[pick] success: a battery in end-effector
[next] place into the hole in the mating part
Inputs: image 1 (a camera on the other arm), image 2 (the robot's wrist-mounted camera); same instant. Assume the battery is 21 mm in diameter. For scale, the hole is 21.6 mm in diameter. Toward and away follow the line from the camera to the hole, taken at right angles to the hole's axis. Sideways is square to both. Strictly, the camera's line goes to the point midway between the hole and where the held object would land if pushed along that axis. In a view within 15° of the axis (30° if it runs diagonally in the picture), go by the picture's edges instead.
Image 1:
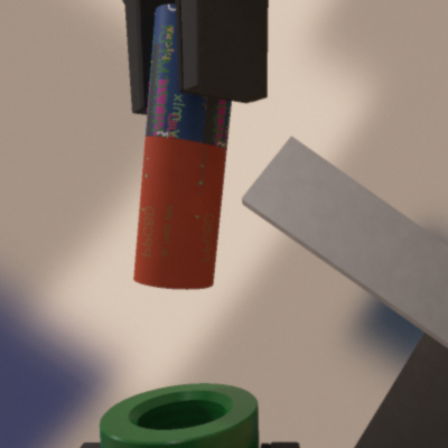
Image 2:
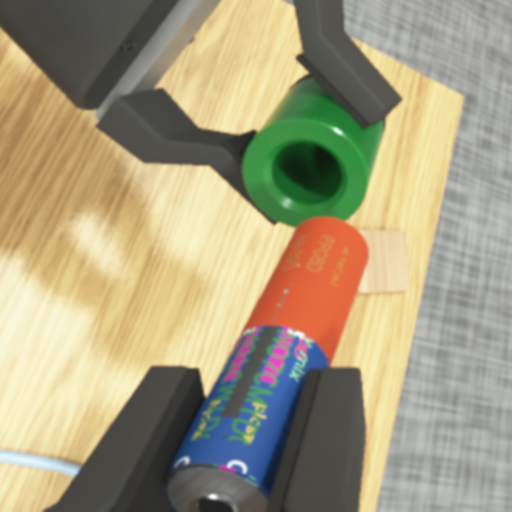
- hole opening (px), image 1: (182, 408)
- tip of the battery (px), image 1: (174, 282)
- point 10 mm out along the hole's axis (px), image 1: (181, 370)
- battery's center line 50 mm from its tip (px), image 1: (191, 98)
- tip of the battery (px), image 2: (330, 247)
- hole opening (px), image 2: (305, 177)
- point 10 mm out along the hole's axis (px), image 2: (297, 193)
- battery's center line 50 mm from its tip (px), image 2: (261, 406)
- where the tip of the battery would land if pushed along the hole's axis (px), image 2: (350, 191)
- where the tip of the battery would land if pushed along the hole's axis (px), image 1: (178, 390)
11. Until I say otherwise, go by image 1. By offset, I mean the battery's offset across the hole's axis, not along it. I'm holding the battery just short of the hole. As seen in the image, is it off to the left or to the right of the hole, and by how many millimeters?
To the left, 0.8 mm
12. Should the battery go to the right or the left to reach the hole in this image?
The right
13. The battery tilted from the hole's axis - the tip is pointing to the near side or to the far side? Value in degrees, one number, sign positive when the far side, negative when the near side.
3
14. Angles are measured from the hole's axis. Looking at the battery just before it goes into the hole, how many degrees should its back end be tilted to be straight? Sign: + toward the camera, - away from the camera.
-3°
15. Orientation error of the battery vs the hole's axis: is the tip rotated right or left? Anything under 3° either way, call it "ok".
left
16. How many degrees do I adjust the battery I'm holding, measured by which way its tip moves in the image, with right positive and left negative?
7°
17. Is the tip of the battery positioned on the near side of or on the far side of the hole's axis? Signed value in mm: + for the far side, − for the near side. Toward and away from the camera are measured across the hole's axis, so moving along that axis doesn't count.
14.1
